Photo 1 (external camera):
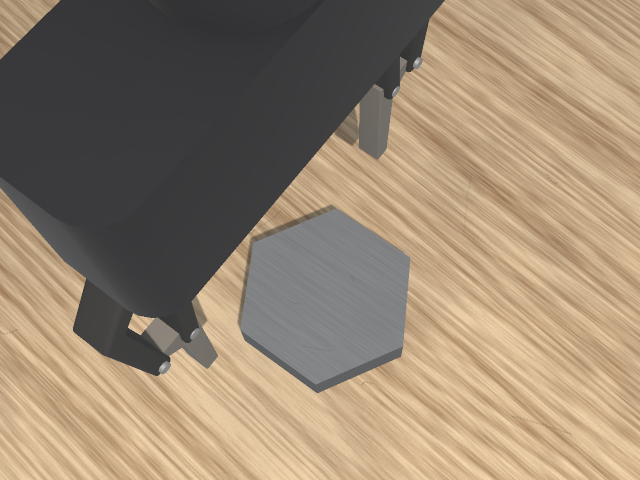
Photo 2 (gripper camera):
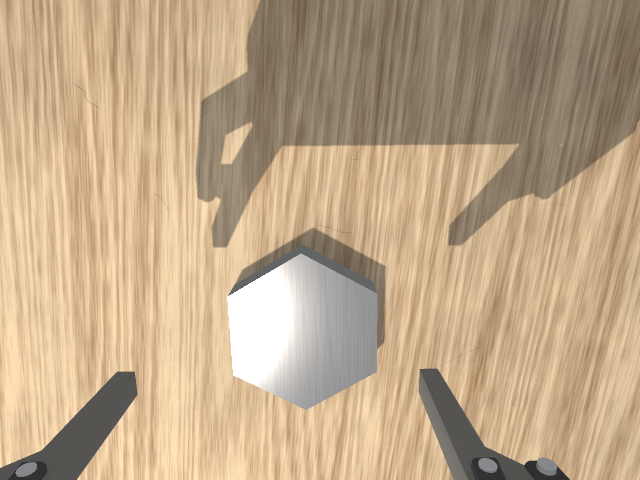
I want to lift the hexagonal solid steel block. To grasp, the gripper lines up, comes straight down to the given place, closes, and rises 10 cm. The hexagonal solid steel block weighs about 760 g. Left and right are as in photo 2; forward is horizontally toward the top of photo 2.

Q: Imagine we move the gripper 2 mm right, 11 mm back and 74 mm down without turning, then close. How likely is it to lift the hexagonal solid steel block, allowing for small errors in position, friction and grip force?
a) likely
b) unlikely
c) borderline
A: c

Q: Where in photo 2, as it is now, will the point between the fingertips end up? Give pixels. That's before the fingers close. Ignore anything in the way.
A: [294, 325]

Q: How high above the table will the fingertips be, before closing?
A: 5 mm

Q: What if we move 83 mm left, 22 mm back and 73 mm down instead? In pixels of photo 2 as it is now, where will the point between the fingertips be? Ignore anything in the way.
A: [142, 345]

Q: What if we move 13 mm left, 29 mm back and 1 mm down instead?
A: [247, 447]

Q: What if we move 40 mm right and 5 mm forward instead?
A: [382, 369]

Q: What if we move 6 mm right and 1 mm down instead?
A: [293, 380]

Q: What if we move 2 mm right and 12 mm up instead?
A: [279, 401]

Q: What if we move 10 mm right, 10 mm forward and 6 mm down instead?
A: [304, 350]

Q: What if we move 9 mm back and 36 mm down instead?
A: [285, 356]
